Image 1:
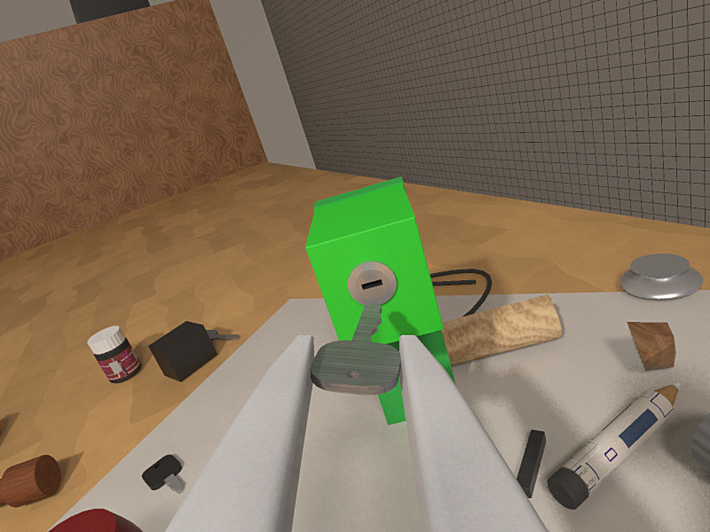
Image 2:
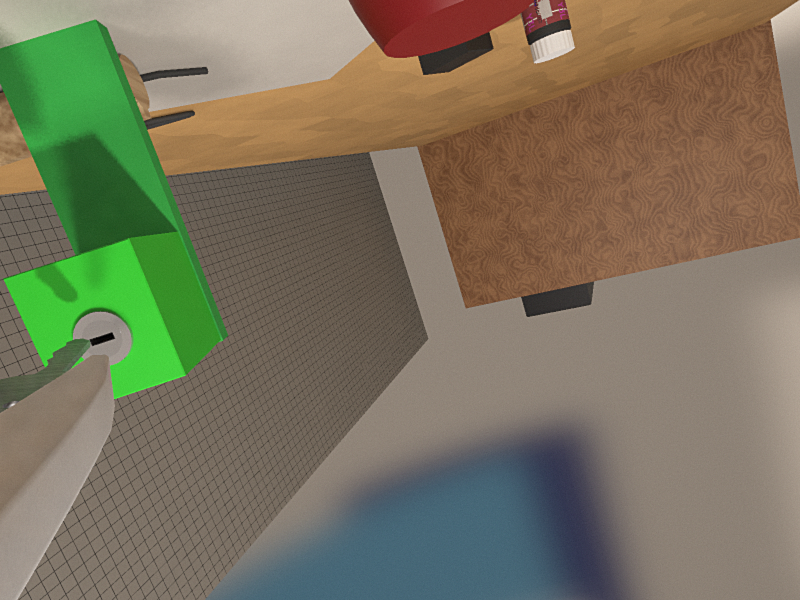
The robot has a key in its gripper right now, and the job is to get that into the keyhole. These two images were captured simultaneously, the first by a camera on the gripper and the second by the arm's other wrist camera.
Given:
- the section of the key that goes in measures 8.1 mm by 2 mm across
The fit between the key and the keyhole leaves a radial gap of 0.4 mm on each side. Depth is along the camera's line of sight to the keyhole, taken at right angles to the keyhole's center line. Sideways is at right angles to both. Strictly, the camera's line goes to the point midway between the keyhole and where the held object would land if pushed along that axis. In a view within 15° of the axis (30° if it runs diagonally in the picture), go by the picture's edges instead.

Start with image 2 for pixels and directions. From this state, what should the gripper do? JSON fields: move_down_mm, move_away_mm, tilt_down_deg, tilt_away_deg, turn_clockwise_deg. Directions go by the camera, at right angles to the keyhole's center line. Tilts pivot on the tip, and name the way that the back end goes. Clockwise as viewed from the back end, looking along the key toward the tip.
{"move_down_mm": 2.8, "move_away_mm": 0.3, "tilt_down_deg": -8, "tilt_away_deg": 7, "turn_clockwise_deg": -16}
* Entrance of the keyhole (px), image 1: [372, 284]
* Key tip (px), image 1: [375, 306]
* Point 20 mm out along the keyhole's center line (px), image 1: [373, 306]
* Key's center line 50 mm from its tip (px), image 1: [354, 371]
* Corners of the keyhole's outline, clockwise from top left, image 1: [361, 284], [381, 279], [383, 284], [362, 290]
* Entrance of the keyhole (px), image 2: [102, 339]
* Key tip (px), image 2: [79, 341]
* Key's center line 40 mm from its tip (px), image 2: [35, 387]
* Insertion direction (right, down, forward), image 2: [-0.09, -0.17, 0.98]
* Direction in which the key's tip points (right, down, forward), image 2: [-0.26, -0.24, 0.93]
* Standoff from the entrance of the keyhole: 14 mm
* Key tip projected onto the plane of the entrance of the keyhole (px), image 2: [98, 332]
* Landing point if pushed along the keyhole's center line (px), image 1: [374, 290]
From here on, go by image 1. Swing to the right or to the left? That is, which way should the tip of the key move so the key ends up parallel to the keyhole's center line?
Left
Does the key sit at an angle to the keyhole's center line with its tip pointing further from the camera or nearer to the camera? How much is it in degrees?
Further, 6°
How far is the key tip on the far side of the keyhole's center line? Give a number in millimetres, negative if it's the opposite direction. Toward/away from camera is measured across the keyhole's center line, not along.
3
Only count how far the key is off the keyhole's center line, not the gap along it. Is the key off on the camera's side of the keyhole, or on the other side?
the other side
